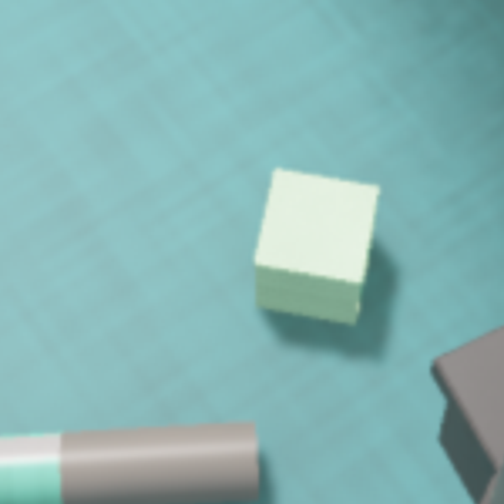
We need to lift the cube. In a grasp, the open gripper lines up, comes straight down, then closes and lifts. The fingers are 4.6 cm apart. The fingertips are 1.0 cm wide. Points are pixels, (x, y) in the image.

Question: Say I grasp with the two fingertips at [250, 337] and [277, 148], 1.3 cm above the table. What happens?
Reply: It's held firmly, and lifts cleanly.
